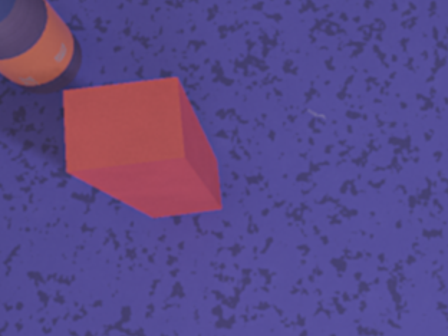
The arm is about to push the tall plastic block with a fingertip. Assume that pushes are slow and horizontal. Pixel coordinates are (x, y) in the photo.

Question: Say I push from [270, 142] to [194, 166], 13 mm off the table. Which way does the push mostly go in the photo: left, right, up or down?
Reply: left

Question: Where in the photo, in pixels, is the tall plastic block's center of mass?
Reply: [162, 164]

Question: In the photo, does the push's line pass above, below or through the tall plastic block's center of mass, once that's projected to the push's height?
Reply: Above it

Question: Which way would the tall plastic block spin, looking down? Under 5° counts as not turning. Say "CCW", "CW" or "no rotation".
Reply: CCW
